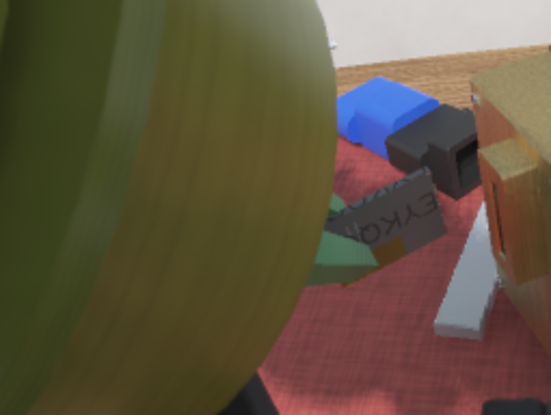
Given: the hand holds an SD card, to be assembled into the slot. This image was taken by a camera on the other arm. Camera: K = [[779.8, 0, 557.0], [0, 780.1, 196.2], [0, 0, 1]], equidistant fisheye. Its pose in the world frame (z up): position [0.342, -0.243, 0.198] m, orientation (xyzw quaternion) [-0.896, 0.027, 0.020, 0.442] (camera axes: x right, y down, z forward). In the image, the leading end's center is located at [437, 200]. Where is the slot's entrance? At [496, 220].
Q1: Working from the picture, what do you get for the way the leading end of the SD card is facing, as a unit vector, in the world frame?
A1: [0.86, 0.51, 0.11]
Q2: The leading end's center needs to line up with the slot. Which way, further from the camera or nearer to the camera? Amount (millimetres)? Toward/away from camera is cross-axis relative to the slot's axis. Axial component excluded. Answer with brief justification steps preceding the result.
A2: Leading end at [437, 200], slot at [496, 220]
Gap along the axis ≈ 14.3 mm
Pushed straight in, it lands at [487, 182]
Its miss has a component of 4.3 px nearer to the camera
Scale that way ≈ 1.0 px/mm
Offset = 4.3 / 1.0 = 4.3 mm
Final answer: Further, 4.3 mm
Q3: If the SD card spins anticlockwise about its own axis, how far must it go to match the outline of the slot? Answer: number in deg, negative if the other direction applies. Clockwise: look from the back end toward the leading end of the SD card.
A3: 8
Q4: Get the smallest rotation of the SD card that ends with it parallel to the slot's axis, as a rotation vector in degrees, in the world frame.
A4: [-3, 6, -4]
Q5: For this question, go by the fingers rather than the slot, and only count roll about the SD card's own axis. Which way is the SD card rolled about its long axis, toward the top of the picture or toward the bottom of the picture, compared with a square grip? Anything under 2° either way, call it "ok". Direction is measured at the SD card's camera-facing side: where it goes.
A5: Up
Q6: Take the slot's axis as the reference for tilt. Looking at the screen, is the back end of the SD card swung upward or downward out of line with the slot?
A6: downward
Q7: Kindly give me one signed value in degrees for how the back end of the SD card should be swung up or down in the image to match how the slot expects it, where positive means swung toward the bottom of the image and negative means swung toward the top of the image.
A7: -8°
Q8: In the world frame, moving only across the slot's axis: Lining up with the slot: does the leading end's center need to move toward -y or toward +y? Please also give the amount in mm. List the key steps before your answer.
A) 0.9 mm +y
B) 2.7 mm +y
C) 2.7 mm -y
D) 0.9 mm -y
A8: Move toward the bottom of the picture ≈ 10.2 mm, along [0.28, -0.56, -0.78]
Move further from the camera ≈ 4.3 mm, along [-0.35, 0.70, -0.63]
y: 10.2 × -0.56 + 4.3 × 0.7 = -2.7 mm
Final answer: C
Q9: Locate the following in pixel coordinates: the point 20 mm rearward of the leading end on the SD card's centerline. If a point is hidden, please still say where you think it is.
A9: [369, 236]
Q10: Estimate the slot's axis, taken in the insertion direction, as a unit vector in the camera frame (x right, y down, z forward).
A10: [0.88, -0.33, 0.34]
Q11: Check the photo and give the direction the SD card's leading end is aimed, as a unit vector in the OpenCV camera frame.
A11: [0.83, -0.45, 0.33]
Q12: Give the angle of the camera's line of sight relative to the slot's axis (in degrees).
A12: 75°
